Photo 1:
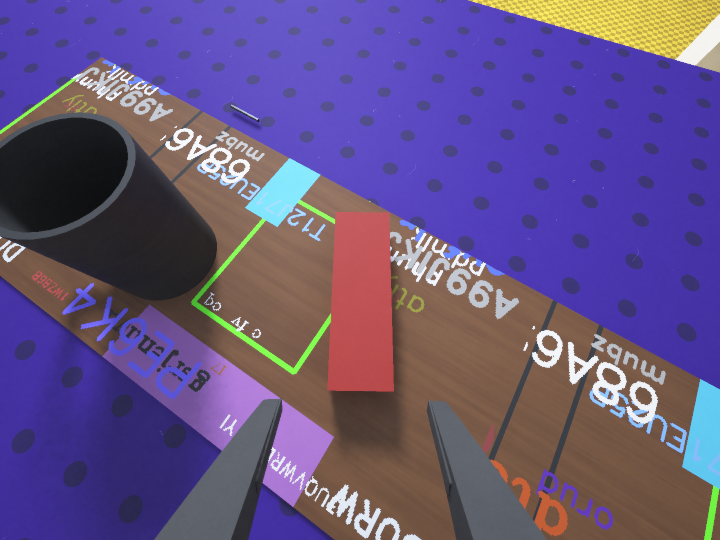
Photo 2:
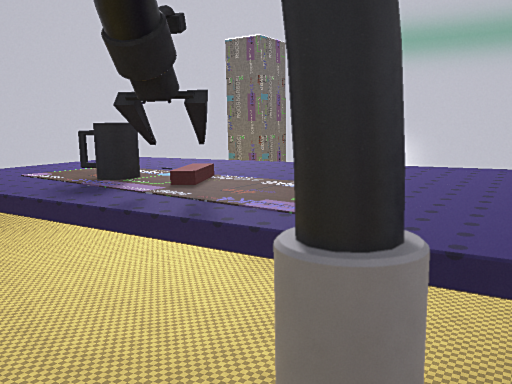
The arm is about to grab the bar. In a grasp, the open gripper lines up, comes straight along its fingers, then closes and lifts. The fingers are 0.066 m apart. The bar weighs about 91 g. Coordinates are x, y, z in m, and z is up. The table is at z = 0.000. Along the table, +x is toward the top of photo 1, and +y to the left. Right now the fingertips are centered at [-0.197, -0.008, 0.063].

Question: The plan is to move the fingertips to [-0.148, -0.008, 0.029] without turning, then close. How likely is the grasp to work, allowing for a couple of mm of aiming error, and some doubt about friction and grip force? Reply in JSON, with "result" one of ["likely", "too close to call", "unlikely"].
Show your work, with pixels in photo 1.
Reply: Open fingertips: [300, 314] and [408, 316]
Their height above the table: 0.029 m
Way in: clear.
Between the pads: nothing. They close 0.007 m to the side of it.
Answer: {"result": "unlikely"}

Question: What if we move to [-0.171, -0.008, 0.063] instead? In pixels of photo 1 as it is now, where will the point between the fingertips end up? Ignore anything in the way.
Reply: [355, 346]

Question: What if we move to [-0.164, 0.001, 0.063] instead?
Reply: [336, 332]
